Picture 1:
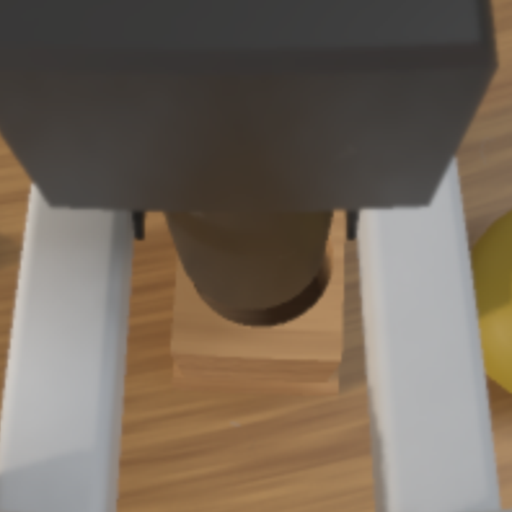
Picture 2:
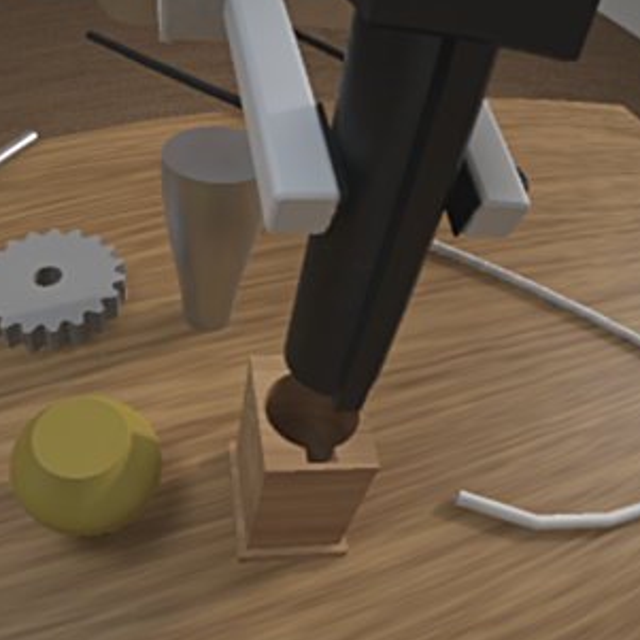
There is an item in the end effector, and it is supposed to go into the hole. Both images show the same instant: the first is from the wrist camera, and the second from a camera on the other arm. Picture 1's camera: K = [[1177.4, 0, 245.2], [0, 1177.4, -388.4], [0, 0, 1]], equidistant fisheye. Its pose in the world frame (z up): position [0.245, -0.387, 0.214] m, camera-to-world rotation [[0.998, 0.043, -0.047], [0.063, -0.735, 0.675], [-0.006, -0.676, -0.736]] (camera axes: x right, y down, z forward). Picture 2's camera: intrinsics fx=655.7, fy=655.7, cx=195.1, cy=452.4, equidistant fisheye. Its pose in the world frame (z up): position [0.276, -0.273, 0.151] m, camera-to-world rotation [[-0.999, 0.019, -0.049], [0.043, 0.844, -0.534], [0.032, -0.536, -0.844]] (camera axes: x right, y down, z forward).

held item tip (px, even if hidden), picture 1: (251, 240)
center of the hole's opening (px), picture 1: (260, 258)
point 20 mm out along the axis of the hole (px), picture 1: (261, 229)
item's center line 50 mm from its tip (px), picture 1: (244, 127)
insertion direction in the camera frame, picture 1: [0.01, 0.68, 0.74]
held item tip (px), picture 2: (332, 359)
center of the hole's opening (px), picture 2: (312, 408)
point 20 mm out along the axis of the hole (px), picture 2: (330, 346)
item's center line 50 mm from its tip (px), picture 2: (398, 136)
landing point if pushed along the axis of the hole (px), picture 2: (317, 406)
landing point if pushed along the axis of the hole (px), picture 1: (251, 261)

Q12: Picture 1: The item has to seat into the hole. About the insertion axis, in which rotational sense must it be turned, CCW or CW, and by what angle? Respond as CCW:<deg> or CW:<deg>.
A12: CW:3

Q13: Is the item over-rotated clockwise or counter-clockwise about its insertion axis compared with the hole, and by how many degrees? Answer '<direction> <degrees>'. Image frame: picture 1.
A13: counter-clockwise 3

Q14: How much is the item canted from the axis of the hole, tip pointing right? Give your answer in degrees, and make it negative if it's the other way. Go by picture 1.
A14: 1

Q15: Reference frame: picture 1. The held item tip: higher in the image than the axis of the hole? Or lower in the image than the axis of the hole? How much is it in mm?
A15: 0 mm

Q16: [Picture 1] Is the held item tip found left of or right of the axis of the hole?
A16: left
